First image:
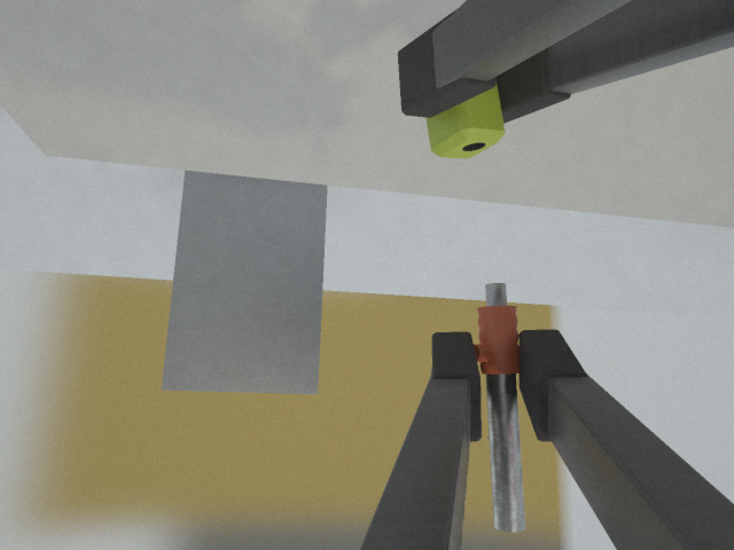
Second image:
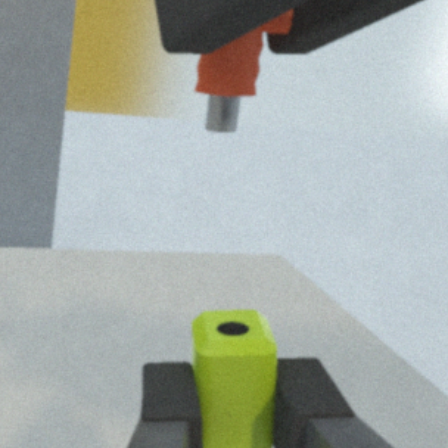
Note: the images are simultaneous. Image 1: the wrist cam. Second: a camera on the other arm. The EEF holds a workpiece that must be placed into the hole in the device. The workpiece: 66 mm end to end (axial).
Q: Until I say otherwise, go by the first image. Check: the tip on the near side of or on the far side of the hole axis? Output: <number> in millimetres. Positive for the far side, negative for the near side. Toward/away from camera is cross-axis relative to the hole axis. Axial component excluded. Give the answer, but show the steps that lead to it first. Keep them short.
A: The first image: tip at (495, 284), hole at (473, 147)
The second image: tip at (220, 130), hole at (232, 328)
Let g be the gap along the axis, d the offset away from the first image's camera, and s the offset to the right in the first image
s ≈ -0.4 mm
In the first image it looks 38.9 mm out along the axis: 0.95 g + 0.31 d = 38.9
In the second image it looks -2.7 mm across the axis (right is positive): -0.77 d - 0.64 s = -2.7
Solving: g = 39.7 mm, d = 3.8 mm
=> +3.8
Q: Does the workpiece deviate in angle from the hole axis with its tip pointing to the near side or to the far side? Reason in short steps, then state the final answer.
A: If it were straight, the workpiece would be seen about 86° from end-on
It's seen about 83° from end-on
Its tail end leans 86 - 83 = 3° to the near side, so its tip points to the far side
=> far side
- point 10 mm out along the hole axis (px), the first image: (479, 180)
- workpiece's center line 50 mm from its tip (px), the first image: (506, 466)
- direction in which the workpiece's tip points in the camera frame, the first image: [-0.02, -0.99, 0.15]
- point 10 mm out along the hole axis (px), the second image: (233, 283)
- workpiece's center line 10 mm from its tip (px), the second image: (227, 73)
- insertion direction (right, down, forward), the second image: [0.08, 0.90, 0.43]
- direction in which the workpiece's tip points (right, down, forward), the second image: [-0.04, 0.91, 0.41]
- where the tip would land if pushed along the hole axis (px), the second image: (219, 322)
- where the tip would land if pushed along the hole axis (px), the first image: (473, 151)
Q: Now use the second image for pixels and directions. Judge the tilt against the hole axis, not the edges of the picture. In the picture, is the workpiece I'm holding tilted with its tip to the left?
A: Yes
